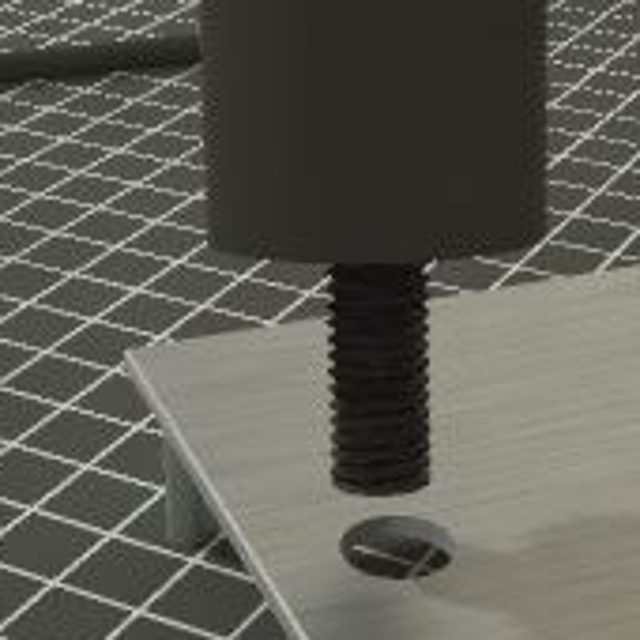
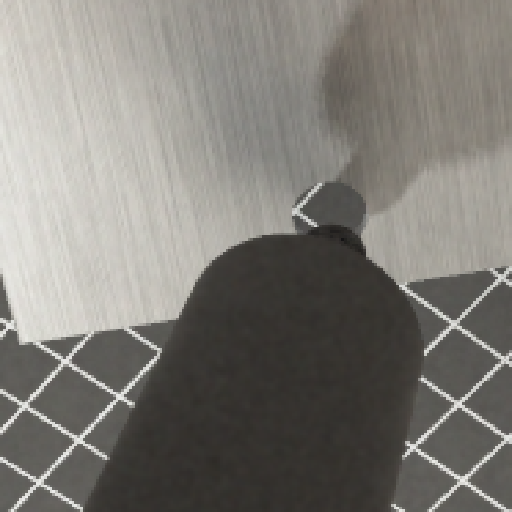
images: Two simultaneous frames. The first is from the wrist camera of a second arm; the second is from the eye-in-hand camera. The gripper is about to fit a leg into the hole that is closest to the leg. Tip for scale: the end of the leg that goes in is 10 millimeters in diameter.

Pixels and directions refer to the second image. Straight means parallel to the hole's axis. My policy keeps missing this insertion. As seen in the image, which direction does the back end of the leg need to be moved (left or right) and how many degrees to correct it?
Right, 15 degrees
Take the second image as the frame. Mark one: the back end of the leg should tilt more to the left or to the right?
right
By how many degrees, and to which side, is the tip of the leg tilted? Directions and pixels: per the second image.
15° to the right
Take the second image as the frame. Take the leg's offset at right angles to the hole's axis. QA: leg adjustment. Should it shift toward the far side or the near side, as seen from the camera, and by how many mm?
Near side, 1.7 mm
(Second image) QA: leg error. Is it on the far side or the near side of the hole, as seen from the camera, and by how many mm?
Far side, 1.7 mm
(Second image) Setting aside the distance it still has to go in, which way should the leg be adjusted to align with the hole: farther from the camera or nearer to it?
Nearer
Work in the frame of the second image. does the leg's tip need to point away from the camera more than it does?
no
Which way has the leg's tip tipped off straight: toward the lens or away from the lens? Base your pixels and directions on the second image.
Away from the lens, by 4°.
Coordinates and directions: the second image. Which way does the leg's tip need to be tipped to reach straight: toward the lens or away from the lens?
Toward the lens, by 4°.
